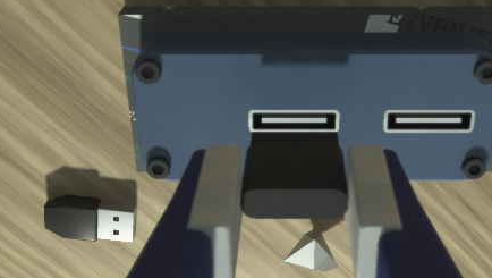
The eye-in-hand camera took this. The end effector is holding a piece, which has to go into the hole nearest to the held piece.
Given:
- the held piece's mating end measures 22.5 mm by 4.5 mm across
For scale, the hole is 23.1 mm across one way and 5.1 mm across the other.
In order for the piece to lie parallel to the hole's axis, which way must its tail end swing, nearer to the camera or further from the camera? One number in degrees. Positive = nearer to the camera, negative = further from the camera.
0
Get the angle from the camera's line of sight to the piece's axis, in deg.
26 degrees
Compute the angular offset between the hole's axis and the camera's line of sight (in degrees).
25 degrees
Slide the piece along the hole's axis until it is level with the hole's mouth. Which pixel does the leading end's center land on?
(294, 121)
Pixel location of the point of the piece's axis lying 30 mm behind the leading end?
(294, 197)
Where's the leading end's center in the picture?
(294, 138)
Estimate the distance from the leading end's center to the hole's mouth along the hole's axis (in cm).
1.06 cm
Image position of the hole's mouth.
(294, 121)
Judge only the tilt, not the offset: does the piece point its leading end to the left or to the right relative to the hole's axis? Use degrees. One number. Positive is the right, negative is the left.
0
